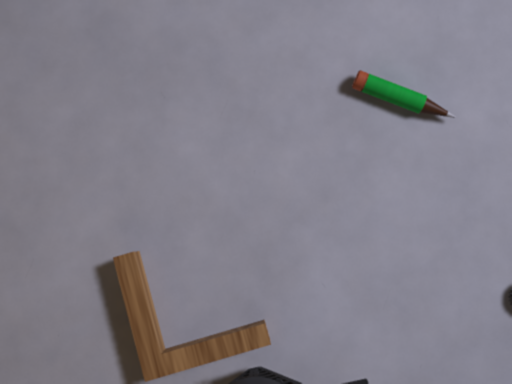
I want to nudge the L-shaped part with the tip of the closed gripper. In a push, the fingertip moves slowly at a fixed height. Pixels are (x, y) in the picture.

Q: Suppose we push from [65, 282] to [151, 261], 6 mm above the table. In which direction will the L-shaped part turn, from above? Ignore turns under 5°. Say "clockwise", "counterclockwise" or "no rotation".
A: clockwise
